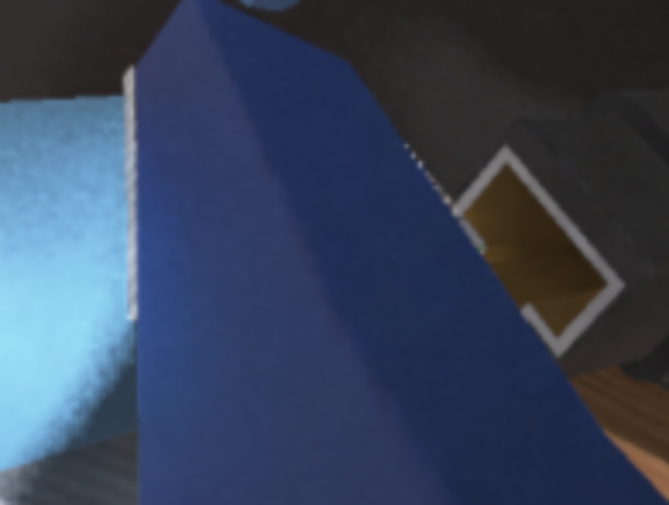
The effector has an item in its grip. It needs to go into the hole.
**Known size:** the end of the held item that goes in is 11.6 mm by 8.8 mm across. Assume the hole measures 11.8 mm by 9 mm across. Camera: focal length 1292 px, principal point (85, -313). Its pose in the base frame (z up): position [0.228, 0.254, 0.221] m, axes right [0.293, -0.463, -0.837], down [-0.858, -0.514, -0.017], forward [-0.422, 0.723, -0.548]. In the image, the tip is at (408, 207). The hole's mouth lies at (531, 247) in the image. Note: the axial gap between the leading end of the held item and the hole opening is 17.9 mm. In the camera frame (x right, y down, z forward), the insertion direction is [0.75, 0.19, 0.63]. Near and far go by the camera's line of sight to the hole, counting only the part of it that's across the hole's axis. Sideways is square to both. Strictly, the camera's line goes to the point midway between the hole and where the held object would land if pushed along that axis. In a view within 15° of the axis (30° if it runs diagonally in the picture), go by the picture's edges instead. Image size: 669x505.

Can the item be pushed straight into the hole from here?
No. Shift the item 4.0 mm toward the bottom of the picture and 1.8 mm to the far side. Then guide it straight in.

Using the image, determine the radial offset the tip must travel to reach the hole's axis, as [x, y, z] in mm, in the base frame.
[-3.7, -2.3, 0.8]

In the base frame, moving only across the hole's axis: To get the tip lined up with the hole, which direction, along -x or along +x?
-x

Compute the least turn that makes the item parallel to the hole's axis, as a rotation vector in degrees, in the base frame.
[-2, 0, 0]

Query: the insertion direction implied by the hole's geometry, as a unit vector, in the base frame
[-0.21, 0.01, -0.98]

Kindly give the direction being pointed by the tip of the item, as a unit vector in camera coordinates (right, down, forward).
[0.74, 0.17, 0.65]

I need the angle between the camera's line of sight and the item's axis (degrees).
35

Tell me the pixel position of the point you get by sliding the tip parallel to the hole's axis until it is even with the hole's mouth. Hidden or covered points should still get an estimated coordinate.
(537, 193)

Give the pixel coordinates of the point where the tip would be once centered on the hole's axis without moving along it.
(400, 268)

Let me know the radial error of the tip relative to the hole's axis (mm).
4.4
